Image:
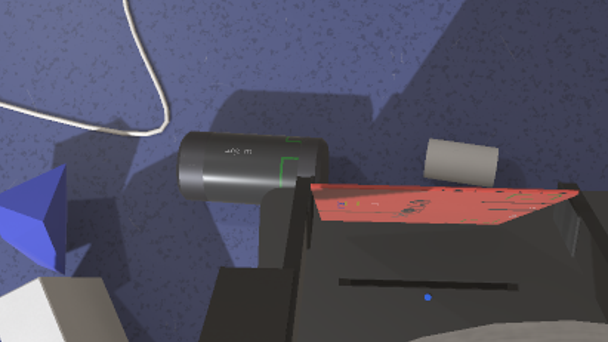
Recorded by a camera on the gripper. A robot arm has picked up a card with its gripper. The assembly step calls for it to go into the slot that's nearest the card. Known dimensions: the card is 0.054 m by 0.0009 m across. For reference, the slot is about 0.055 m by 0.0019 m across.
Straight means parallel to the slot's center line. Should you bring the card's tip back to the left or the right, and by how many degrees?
The right, 6°
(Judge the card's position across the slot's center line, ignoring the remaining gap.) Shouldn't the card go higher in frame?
No
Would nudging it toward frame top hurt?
Yes
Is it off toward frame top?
Yes
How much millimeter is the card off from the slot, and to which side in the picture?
5.5 mm to the left
